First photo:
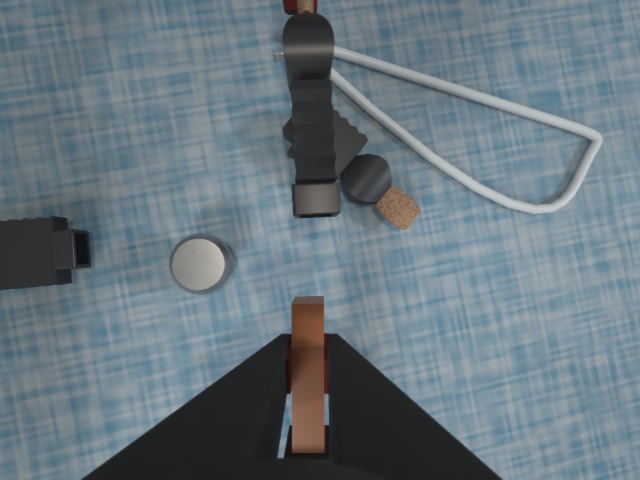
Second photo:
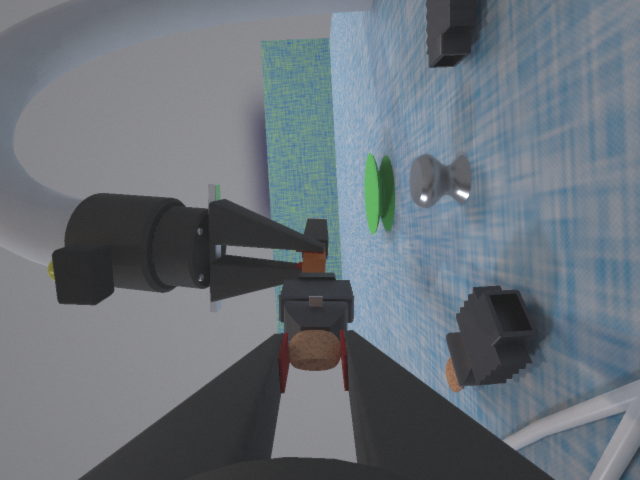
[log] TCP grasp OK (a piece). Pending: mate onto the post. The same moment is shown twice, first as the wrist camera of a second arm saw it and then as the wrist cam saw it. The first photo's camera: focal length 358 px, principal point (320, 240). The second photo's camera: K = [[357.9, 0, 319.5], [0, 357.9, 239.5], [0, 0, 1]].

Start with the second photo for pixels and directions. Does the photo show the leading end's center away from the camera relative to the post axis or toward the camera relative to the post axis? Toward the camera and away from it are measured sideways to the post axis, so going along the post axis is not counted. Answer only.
Away
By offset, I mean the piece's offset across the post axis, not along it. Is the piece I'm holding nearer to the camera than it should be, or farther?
It's farther than it should be.
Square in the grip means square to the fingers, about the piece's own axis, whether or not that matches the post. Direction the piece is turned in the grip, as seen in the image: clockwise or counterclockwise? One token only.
clockwise
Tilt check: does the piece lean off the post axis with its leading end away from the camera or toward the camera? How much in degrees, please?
Away, 2.7°
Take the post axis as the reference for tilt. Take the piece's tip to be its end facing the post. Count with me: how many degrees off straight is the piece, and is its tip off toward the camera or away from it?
2.7 degrees, away from the camera.
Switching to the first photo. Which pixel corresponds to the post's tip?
(308, 299)
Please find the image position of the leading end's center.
(316, 216)
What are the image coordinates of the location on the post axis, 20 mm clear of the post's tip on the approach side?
(308, 242)
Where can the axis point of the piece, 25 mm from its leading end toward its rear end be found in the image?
(312, 145)
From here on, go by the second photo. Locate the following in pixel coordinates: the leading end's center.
(317, 285)
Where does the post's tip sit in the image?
(313, 266)
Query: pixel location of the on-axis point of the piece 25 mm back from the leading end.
(316, 299)
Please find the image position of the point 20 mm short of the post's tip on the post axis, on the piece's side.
(313, 275)
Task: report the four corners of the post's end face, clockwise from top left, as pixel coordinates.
(302, 258), (325, 259), (325, 274), (301, 273)
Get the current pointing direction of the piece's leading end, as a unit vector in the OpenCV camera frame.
[0.00, -0.17, 0.99]
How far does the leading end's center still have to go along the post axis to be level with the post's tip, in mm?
29.4 mm
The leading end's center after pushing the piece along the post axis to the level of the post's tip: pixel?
(317, 270)
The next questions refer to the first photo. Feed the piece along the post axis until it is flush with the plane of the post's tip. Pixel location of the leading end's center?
(316, 298)
